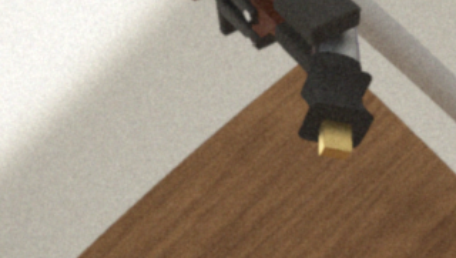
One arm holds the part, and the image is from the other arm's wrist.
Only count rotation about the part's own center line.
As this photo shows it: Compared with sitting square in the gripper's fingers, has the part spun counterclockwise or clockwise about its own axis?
Clockwise

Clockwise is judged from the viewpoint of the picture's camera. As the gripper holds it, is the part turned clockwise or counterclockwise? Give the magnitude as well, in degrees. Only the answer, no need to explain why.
16° clockwise
